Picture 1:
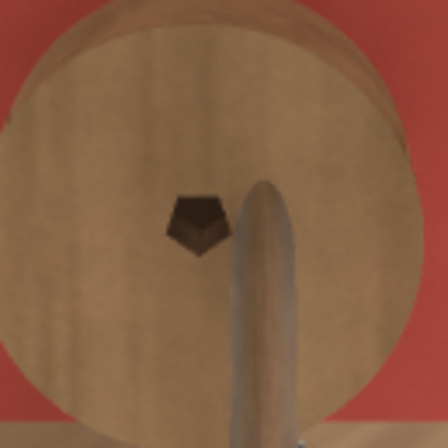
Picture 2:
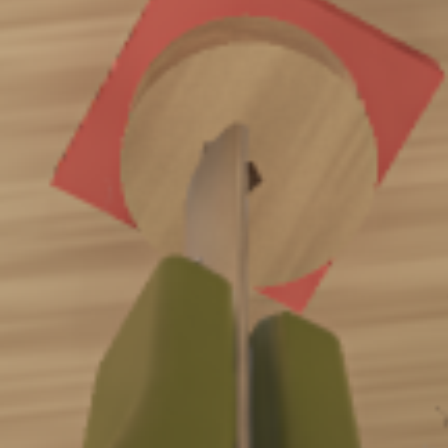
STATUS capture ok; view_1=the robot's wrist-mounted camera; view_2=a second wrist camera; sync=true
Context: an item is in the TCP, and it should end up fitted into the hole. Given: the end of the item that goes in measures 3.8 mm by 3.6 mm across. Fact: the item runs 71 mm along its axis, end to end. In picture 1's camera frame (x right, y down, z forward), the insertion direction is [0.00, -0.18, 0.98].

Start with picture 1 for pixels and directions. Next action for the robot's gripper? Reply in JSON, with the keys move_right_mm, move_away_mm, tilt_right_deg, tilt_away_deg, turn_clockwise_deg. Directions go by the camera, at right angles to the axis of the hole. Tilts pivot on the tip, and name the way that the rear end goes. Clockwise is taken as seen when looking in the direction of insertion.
{"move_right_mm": -4.1, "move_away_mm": -1.0, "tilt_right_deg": 0, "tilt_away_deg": 0, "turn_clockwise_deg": 0}
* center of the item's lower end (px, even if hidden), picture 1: (263, 243)
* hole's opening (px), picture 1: (198, 223)
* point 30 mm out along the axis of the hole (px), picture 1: (180, 425)
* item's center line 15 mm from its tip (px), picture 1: (263, 333)
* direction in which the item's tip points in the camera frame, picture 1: [0.00, -0.18, 0.98]
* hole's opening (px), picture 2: (243, 177)
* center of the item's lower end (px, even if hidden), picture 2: (216, 151)
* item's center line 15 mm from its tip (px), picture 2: (215, 205)
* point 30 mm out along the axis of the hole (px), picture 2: (250, 306)
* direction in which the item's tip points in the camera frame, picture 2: [0.00, -0.18, 0.98]
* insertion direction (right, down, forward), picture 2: [0.00, -0.18, 0.98]
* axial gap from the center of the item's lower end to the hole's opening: 0.1 mm
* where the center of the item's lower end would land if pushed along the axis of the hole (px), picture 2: (216, 151)
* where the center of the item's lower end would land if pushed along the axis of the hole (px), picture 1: (263, 242)
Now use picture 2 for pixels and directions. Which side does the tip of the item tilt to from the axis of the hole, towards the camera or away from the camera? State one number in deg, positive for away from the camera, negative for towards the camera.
0
